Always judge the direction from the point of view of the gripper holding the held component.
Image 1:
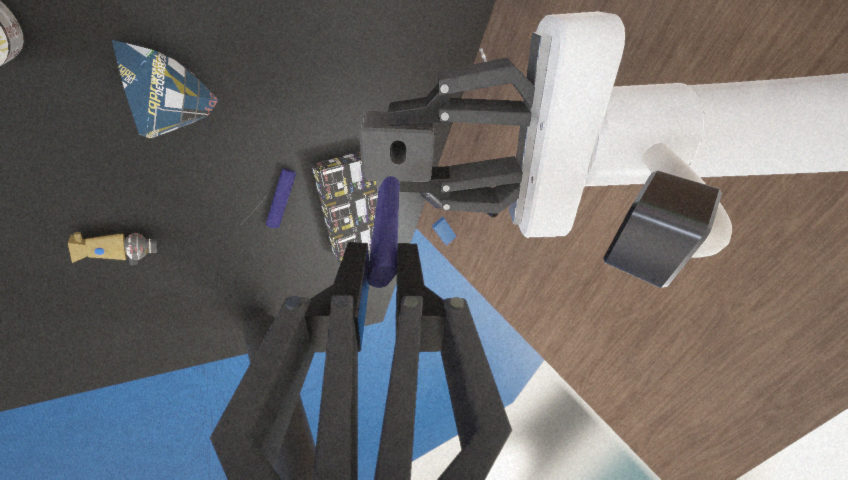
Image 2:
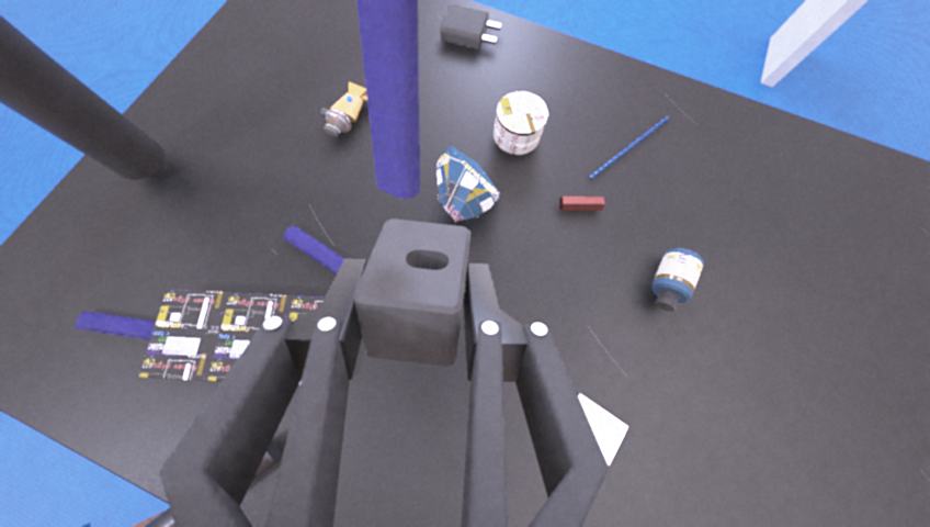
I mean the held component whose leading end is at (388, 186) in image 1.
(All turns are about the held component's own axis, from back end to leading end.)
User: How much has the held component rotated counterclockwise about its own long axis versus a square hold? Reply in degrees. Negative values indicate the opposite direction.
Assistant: -29

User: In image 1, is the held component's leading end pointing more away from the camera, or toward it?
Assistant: Away
